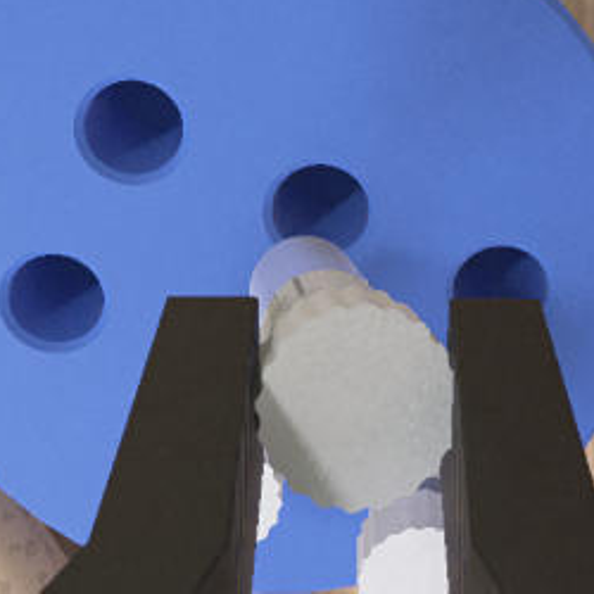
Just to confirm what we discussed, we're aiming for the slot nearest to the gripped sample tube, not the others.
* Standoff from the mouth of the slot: 27.6 mm
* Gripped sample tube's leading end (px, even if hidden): (303, 289)
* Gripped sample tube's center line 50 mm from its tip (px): (348, 383)
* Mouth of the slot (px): (320, 213)
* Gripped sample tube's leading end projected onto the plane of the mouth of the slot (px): (311, 213)
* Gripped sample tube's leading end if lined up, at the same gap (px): (313, 289)
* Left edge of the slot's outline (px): (271, 209)

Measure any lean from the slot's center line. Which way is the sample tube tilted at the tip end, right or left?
Left

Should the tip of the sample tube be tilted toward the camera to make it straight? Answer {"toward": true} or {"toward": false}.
{"toward": true}

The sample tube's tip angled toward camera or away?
away

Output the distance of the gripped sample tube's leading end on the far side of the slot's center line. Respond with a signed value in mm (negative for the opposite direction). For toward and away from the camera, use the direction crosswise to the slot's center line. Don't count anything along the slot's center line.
+0.2
